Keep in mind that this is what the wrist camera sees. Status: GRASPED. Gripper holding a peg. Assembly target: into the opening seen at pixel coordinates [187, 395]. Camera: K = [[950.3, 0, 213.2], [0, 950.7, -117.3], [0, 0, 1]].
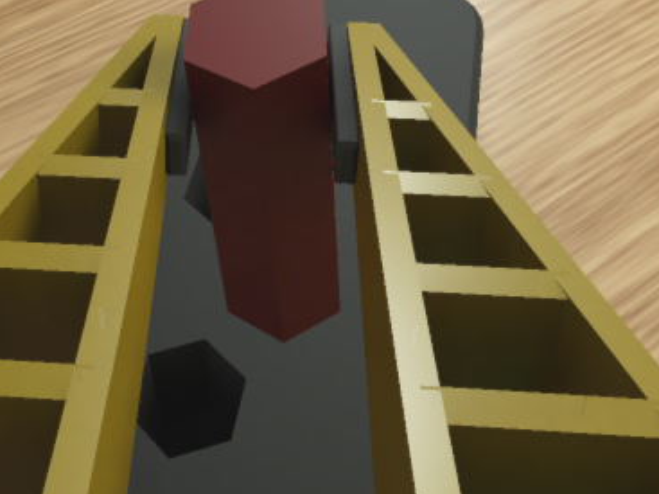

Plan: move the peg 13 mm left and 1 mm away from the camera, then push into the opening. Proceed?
No. Swing the peg's tail end 3 deg right, pivoting on its tip. Turn it 12 deg clockwise, as seen from its tail end. Then make that move, and slide it straight in.
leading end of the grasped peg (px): (283,281)
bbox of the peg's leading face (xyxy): [228, 229, 340, 339]
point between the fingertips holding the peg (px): (264,37)
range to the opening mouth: 14.1 cm
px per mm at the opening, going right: 7.7
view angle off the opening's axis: 27 deg
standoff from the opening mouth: 26 mm
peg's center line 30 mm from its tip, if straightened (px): (277,100)
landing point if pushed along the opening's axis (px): (287,396)
